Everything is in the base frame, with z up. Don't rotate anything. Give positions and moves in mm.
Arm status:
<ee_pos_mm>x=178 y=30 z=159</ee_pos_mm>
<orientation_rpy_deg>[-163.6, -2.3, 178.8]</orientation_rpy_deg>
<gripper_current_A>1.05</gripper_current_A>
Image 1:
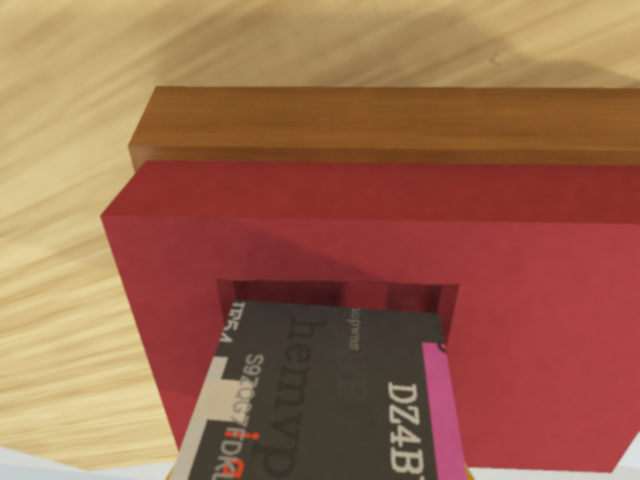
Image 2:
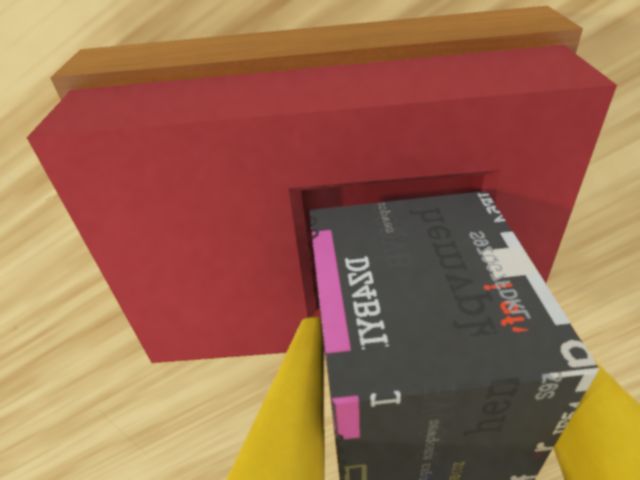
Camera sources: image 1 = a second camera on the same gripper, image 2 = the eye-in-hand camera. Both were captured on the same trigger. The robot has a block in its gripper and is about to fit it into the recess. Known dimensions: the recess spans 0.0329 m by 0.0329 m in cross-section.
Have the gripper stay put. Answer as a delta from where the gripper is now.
x=0 y=0 z=0
